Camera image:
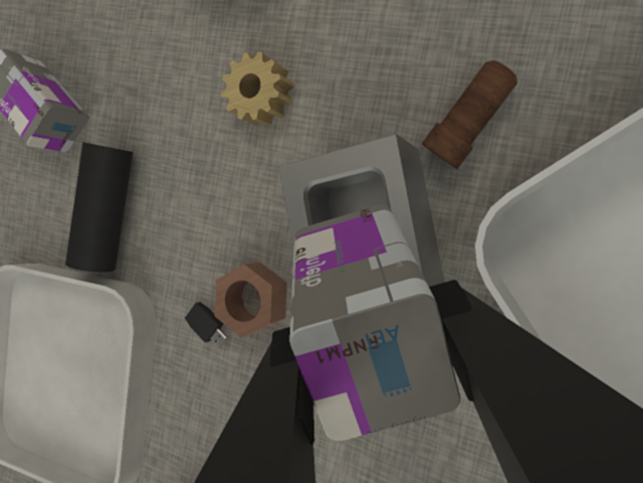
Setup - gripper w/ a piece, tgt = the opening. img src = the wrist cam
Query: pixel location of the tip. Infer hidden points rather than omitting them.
(353, 260)
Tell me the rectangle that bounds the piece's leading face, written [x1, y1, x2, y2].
[291, 201, 412, 314]
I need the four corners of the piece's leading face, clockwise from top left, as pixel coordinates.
(291, 230), (388, 201), (412, 288), (321, 314)
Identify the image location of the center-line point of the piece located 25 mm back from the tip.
(362, 301)
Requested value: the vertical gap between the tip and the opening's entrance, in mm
51.6 mm
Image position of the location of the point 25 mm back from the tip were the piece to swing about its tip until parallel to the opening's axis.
(321, 265)
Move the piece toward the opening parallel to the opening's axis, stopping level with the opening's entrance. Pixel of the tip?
(396, 252)
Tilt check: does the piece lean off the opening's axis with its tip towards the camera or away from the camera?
Away
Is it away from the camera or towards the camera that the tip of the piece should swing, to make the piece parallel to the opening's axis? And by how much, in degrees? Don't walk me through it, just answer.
Towards, 23.6 degrees
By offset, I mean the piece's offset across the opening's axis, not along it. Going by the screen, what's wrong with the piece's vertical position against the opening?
It's low
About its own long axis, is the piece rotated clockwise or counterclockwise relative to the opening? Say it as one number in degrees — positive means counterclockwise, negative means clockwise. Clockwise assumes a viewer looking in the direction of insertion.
+2.2
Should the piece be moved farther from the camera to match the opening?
Yes
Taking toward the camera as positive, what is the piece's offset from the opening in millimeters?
19.3 mm
